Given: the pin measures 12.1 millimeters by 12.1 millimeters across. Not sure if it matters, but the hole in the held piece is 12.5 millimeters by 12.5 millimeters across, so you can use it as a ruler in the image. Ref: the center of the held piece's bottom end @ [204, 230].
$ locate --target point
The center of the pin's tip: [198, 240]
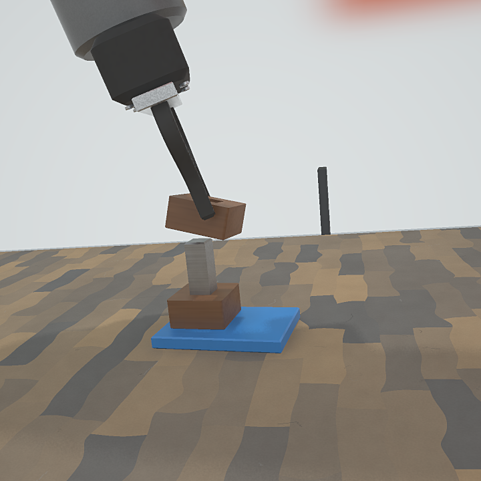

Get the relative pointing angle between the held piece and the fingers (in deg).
32
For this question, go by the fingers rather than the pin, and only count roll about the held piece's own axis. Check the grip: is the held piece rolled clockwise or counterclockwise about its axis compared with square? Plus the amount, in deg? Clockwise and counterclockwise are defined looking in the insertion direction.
22° clockwise
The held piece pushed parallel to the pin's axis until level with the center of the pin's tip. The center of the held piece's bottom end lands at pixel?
[206, 244]
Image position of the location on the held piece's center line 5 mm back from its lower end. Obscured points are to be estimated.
[205, 221]
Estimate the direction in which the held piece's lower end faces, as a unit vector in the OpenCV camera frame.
[-0.16, 0.97, 0.18]
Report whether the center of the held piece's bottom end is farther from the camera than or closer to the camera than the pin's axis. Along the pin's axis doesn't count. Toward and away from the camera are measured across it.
closer
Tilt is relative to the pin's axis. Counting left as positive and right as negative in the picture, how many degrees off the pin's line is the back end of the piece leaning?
-15°
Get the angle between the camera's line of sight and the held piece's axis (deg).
80
